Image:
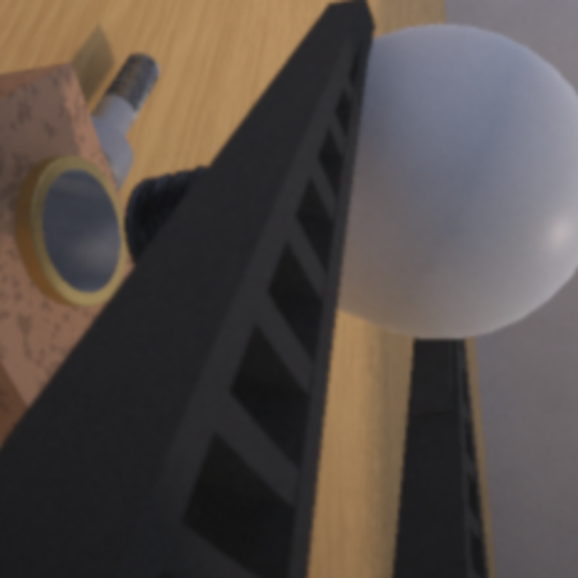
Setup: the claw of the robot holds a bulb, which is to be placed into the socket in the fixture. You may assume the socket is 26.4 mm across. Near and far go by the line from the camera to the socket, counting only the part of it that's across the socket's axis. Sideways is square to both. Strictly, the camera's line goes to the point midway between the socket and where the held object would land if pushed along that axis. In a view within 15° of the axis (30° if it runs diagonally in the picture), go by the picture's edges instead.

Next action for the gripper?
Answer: Tilt the bulb's tail end 4° toward the bottom of the picture and 3° further from the camera, pivoting on its leading end. Move the bulb 2.2 mm toward the top of the picture and 3.2 mm nearer to the camera. Then push it straight in.

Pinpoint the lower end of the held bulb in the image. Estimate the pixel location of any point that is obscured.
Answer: (161, 237)

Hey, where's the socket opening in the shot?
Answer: (83, 230)

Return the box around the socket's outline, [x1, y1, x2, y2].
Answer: [42, 168, 120, 293]

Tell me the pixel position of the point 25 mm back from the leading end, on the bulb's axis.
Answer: (269, 219)

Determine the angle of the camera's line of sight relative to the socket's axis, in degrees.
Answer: 52°

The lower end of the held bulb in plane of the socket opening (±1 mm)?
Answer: No

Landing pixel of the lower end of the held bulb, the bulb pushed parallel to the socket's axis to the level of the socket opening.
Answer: (94, 240)

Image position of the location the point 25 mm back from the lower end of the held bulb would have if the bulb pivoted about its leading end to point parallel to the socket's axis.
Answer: (274, 227)

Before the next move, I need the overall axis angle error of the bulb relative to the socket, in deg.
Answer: 5°
